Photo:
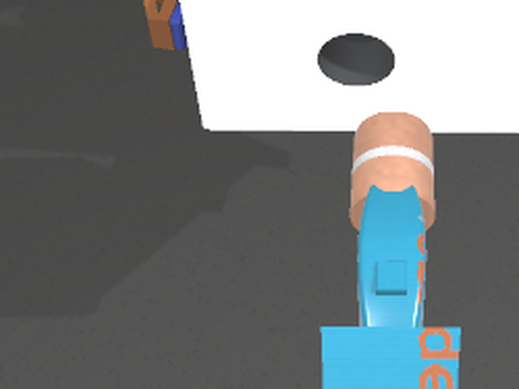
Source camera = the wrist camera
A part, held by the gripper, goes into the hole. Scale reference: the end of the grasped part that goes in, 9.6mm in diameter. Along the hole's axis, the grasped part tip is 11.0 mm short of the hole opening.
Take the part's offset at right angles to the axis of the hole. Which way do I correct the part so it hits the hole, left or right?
left
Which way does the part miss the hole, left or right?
right
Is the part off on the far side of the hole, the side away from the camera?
Yes
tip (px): (393,134)
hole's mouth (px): (356,60)
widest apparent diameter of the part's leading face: 73 px
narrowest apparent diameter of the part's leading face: 46 px
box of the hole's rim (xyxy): [317, 33, 395, 86]
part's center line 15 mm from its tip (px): (391,251)
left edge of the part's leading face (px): (356,133)
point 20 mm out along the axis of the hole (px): (348,197)
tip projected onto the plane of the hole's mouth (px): (394,65)
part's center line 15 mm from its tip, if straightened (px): (391,251)
